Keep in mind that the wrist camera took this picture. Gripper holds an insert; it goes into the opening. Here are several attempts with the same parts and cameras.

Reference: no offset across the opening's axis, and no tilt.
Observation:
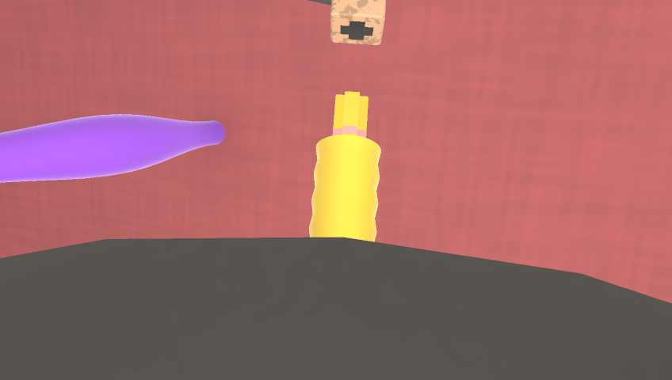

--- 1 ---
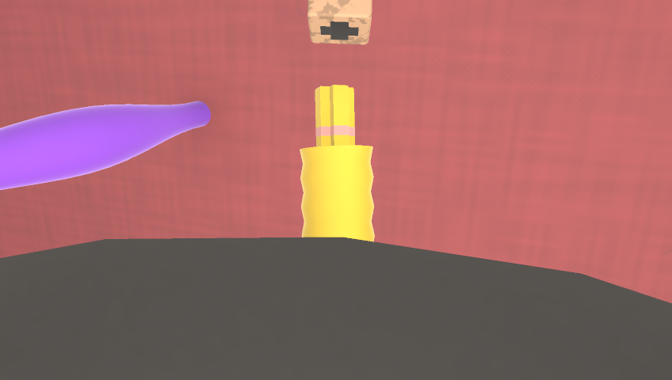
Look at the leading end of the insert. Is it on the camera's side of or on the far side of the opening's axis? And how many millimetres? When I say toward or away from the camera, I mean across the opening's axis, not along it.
3.3 mm to the far side
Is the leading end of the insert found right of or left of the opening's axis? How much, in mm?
0.5 mm left
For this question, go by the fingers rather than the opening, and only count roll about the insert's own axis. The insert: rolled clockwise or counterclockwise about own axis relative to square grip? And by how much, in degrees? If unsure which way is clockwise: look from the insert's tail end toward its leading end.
22 deg clockwise
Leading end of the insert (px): [334, 88]

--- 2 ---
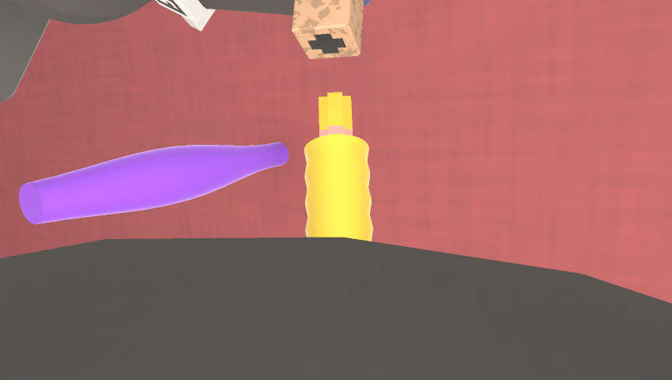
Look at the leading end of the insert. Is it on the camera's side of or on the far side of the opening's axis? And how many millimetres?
8.8 mm to the far side
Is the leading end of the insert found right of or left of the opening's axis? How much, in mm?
2.6 mm right
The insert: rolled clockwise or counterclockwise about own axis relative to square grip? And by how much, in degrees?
0 deg
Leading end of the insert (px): [334, 99]

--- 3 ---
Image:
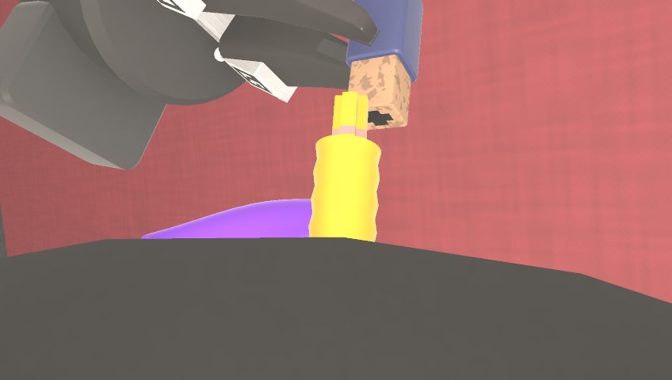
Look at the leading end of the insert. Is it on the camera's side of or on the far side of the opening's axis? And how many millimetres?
10.5 mm to the camera's side
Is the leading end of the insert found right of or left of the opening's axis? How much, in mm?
6.1 mm left
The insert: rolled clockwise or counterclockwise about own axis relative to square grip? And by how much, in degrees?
9 deg counterclockwise
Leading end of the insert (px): [352, 98]

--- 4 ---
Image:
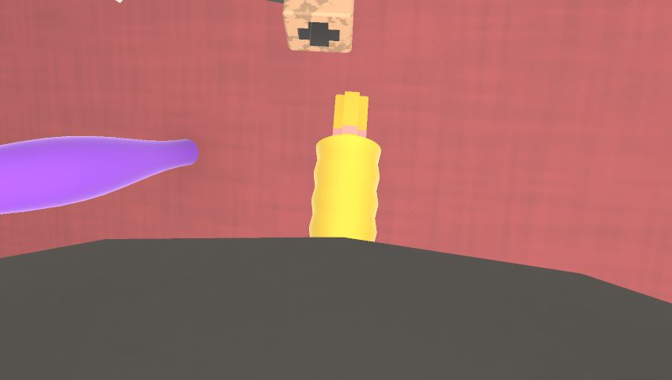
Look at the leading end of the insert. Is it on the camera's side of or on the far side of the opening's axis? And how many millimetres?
20.6 mm to the far side
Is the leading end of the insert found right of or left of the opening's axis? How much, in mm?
7.1 mm right
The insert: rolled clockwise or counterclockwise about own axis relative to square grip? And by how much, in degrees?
0 deg
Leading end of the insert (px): [351, 98]

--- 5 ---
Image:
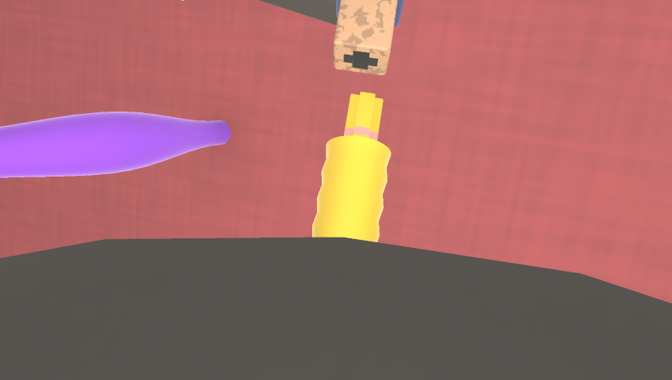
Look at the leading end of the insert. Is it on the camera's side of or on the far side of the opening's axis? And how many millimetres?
2.4 mm to the far side
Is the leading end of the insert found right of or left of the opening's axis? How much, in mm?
2.5 mm right
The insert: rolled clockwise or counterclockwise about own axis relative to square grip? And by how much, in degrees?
2 deg clockwise
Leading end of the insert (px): [366, 99]

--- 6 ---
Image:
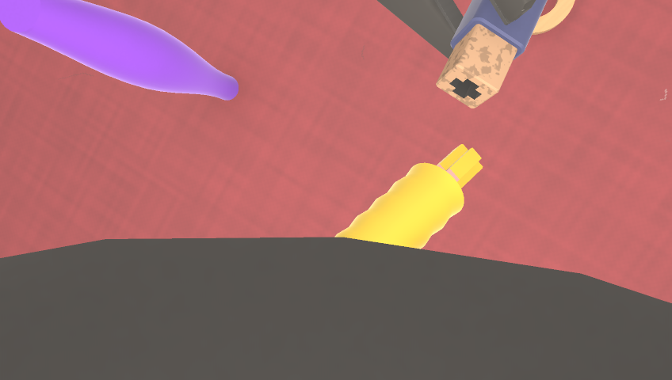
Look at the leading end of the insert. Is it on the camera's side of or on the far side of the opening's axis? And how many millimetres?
1.0 mm to the camera's side
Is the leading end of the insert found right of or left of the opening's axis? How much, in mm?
7.4 mm right
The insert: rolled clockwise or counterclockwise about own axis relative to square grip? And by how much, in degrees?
18 deg clockwise
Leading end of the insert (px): [469, 157]

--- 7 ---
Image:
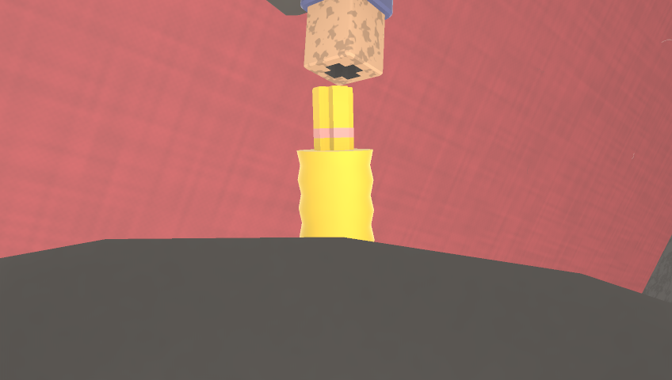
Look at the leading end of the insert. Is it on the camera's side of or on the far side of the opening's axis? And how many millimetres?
3.6 mm to the camera's side
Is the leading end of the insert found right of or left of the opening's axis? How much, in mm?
2.0 mm left
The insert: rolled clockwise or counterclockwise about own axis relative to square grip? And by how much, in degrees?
26 deg clockwise
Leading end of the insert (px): [332, 87]
